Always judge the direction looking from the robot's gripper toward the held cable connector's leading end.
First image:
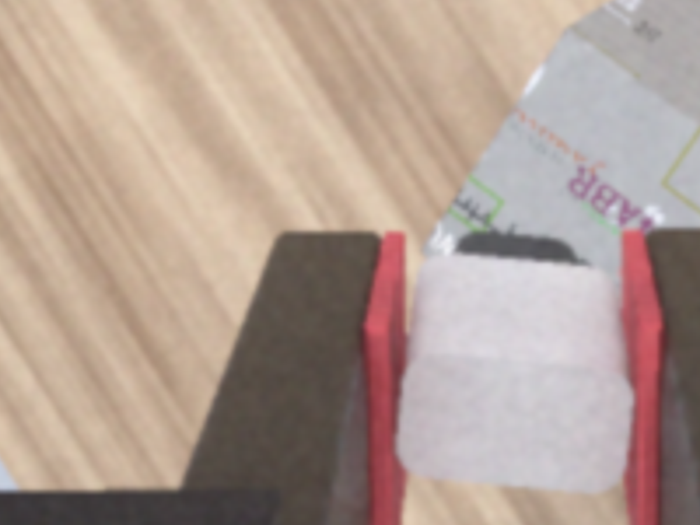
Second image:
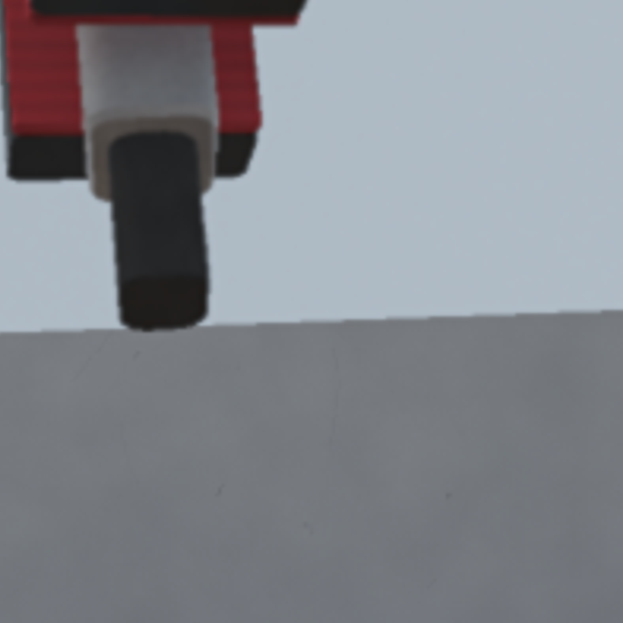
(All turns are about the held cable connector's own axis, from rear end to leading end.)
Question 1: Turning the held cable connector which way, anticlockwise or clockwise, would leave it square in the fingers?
anticlockwise
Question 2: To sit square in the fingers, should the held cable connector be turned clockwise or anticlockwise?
anticlockwise
